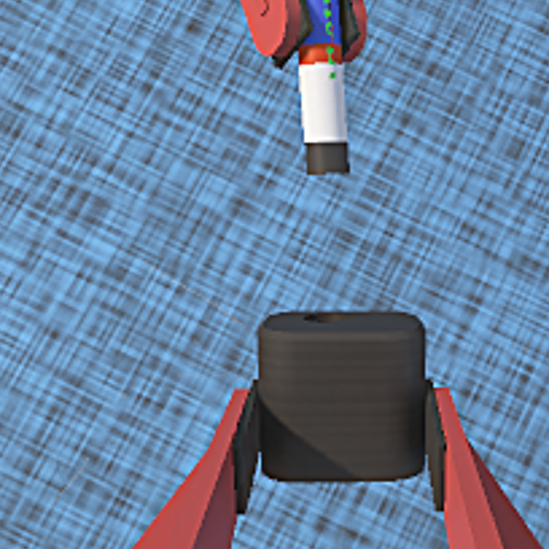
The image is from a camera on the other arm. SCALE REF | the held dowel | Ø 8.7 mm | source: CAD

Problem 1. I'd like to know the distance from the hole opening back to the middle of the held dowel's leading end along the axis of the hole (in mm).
30.1
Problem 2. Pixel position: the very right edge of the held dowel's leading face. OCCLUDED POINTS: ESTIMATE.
[349, 172]
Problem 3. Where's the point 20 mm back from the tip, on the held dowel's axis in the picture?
[321, 71]
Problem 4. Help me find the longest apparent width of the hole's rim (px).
45
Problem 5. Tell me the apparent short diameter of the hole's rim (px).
9
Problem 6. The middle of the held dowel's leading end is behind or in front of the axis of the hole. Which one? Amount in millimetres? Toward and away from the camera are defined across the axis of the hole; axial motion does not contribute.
Unclear from this view: somewhere between 11.0 mm in front and 2.0 mm behind. A closer look or another angle would help.
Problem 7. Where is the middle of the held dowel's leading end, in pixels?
[328, 174]
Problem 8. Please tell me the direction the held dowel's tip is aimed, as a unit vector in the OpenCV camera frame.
[0.05, 0.98, 0.21]
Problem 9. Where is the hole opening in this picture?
[326, 318]
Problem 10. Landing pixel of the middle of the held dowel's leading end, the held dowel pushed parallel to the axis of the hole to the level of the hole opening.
[330, 319]
